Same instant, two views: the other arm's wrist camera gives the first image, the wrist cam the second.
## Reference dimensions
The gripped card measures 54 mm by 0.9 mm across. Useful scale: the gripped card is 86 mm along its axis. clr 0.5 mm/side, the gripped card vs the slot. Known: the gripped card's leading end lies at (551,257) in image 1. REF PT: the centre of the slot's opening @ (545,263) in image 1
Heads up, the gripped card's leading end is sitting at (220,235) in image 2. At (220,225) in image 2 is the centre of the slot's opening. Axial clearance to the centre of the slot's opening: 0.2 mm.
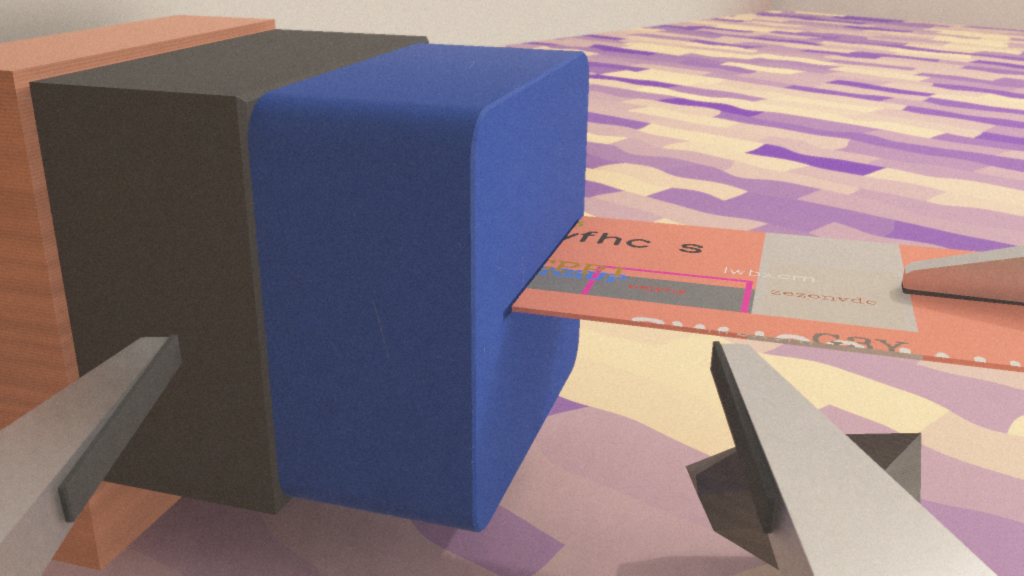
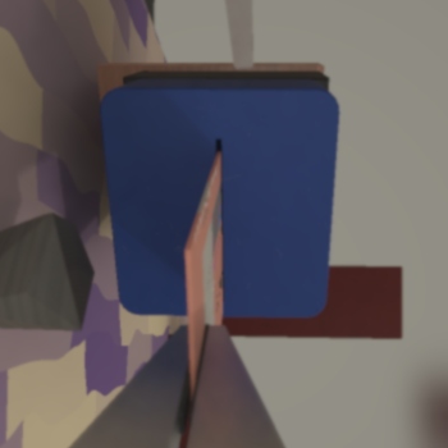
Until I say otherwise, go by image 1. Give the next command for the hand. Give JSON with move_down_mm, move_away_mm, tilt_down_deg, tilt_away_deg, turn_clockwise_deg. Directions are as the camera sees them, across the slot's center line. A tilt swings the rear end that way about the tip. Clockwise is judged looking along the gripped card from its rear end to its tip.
{"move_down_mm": 1.3, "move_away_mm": -3.2, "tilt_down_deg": 0, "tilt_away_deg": 0, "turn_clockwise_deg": 0}
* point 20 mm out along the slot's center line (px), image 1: (650,274)
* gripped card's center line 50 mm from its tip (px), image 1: (821,285)
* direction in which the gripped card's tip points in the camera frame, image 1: [-0.96, -0.11, 0.27]
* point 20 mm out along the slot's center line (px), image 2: (215,246)
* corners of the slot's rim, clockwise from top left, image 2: (215,140), (221,140), (224,300), (218,300)
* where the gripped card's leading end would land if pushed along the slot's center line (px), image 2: (220,235)
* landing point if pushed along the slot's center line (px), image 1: (550,257)
